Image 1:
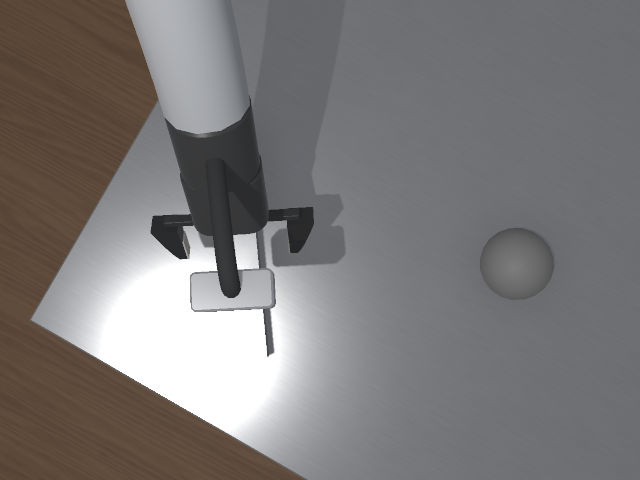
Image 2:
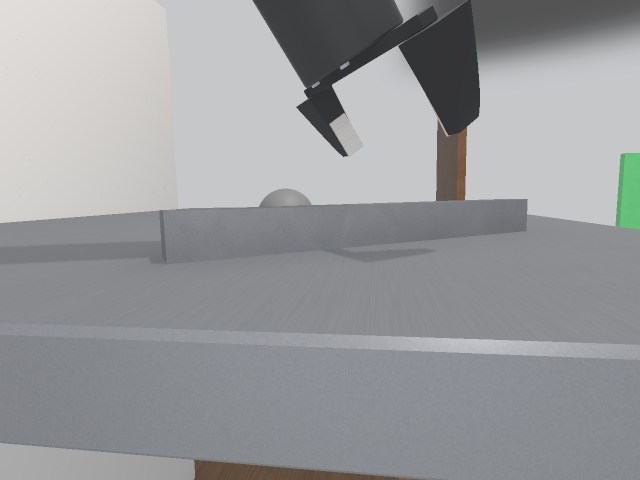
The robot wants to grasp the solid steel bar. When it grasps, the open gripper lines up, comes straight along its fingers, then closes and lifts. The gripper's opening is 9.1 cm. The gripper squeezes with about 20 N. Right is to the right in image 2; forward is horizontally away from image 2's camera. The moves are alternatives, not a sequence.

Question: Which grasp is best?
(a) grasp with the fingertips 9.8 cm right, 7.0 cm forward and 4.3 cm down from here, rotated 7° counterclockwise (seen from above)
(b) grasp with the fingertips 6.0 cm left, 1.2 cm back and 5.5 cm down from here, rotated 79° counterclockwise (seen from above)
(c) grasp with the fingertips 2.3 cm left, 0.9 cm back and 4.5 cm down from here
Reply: (c)
